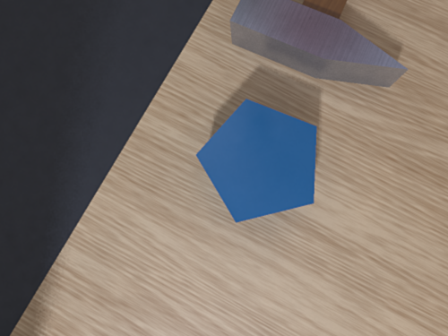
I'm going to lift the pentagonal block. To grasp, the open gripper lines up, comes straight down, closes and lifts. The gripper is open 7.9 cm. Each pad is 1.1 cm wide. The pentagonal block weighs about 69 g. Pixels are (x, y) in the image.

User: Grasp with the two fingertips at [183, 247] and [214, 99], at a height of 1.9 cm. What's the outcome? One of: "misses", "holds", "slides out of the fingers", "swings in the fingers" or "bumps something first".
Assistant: slides out of the fingers
